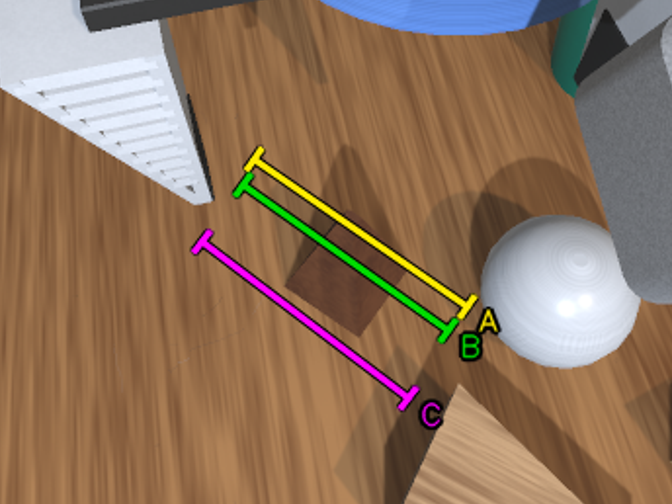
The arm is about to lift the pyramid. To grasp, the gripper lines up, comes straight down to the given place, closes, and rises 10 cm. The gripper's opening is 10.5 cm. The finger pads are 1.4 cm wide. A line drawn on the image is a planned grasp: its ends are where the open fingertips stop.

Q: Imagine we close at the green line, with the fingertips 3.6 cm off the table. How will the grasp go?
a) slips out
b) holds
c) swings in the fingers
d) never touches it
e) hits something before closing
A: b
